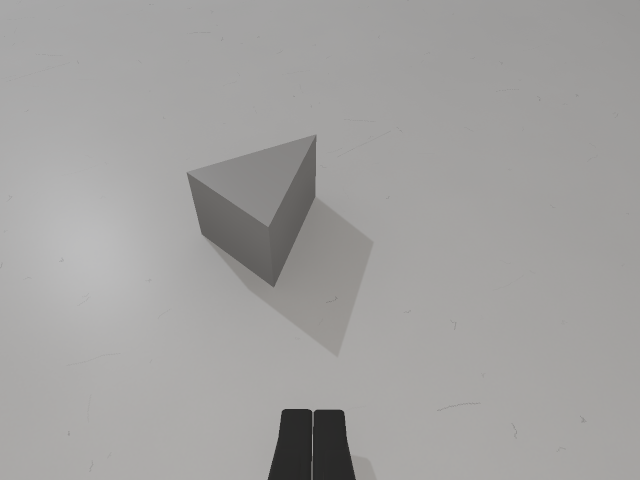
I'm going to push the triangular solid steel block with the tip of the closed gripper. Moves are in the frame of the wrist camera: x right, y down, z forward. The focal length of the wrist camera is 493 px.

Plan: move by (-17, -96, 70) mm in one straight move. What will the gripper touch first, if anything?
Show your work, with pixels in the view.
Path of the gripper's tip: (312, 426) to (270, 101)
Height above the table: 5 mm to 15 mm
After 41 mm, a finger hits the triangular solid steel block at (271, 262).
Answer: The triangular solid steel block

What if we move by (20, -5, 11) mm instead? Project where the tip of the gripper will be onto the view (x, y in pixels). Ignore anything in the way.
(391, 389)

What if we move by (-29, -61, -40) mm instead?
(117, 124)

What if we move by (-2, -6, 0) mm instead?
(304, 399)
